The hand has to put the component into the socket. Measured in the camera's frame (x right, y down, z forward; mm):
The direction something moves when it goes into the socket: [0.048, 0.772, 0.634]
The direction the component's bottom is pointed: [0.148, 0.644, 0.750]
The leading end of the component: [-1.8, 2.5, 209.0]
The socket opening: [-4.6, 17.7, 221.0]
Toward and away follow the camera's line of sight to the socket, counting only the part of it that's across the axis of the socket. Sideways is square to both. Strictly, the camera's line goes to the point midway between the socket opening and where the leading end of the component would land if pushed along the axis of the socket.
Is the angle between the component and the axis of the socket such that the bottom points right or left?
Right

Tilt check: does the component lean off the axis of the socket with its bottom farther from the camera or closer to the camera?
Farther

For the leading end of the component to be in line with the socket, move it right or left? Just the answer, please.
Left

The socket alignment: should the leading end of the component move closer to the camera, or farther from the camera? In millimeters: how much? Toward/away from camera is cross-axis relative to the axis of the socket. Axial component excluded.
Closer, 0.1 mm
